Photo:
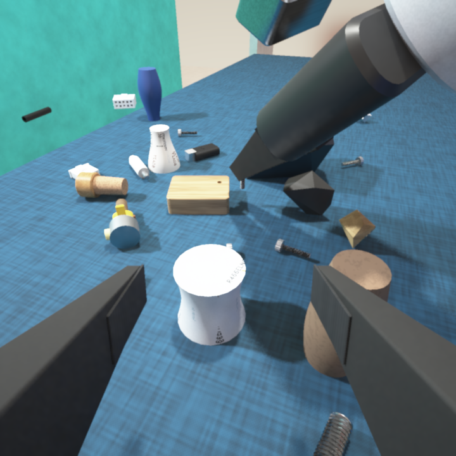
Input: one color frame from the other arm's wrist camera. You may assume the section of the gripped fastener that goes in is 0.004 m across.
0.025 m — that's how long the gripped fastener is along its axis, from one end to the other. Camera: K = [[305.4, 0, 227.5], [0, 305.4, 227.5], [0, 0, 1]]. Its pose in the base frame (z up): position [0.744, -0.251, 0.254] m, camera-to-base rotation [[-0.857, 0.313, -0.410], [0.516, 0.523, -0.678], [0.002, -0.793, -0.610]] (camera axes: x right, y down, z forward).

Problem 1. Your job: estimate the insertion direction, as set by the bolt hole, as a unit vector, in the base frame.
[0.00, 0.00, -1.00]
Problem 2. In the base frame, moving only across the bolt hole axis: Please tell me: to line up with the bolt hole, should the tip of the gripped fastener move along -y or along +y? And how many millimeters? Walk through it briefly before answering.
Move right ≈ -20.5 mm, along [-0.85, 0.53, 0.00]
Move farther from the camera ≈ 13.2 mm, along [-0.53, -0.85, 0.00]
y: -20.5 × 0.53 + 13.2 × -0.85 = -22.1 mm
So: -y, 22.1 mm
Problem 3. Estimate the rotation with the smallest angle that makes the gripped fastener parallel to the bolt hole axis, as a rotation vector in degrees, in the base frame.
[-1, 0, 0]
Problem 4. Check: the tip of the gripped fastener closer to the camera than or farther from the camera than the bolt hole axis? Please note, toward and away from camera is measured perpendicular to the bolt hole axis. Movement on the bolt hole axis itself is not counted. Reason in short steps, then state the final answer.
Lower end at [242, 188], bolt hole at [219, 182]
Gap along the axis ≈ 1.6 mm
Pushed straight in, it lands at [242, 189]
Its miss has a component of 7.4 px closer to the camera
Scale that way ≈ 0.56 px/mm
Offset = 7.4 / 0.56 = 13.2 mm
So: closer
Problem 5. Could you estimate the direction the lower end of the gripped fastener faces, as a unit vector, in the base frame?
[0.01, 0.02, -1.00]
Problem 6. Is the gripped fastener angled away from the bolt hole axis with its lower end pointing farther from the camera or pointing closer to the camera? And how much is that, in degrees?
Can't tell exactly from this view: probably between 52° closer and 7° farther. I'd look again from closer, or from another side.
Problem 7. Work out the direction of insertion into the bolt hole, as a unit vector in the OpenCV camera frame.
[0.00, 0.79, 0.61]
